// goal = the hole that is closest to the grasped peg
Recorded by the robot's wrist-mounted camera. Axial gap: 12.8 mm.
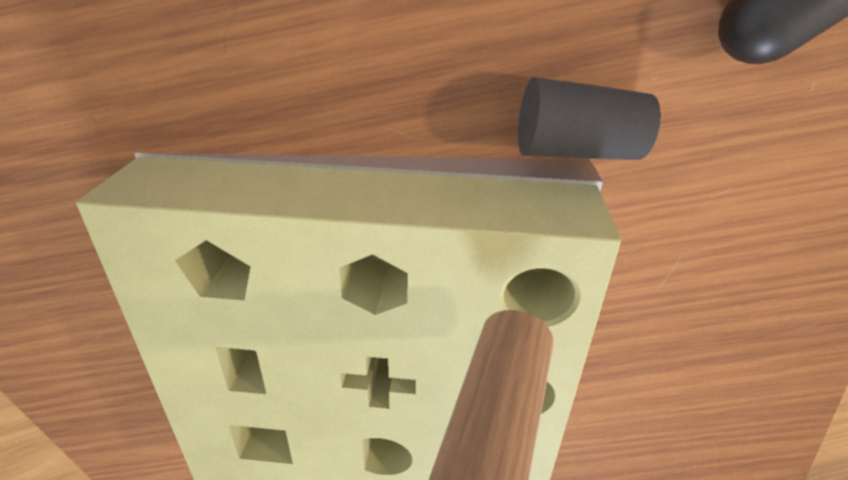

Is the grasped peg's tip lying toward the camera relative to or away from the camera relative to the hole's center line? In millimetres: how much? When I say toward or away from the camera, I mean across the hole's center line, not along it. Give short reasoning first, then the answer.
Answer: Leading end at [517, 337], hole at [539, 298]
Gap along the axis ≈ 12.8 mm
Pushed straight in, it lands at [514, 308]
Its miss has a component of 7.1 px away from the camera
Scale that way ≈ 2.43 px/mm
Offset = 7.1 / 2.43 = 2.9 mm
So: 2.9 mm away
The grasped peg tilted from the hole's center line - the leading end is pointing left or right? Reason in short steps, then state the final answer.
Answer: Leading end at [517, 337]
30 mm back along its center line: [494, 421]
If it were straight, that would be at [525, 425]
The difference has a component of 30.0 px left
At about 4.09 px/mm, that's 30.0 / 4.09 = 7.3 mm
Its tail end leans asin(7.3 / 30) = 14° that way, so its leading end points right
So: right
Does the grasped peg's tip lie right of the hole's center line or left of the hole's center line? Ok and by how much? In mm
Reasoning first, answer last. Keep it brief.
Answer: Leading end at [517, 337], hole at [539, 298]
Gap along the axis ≈ 12.8 mm
Pushed straight in, it lands at [514, 308]
Its miss has a component of 25.7 px left
Scale that way ≈ 3.25 px/mm
Offset = 25.7 / 3.25 = 7.9 mm
So: 7.9 mm left
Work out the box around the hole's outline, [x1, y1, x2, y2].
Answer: [503, 270, 575, 324]
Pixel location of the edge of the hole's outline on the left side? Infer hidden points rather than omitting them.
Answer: [504, 302]
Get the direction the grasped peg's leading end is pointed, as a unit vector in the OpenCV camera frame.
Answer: [0.33, -0.54, 0.77]
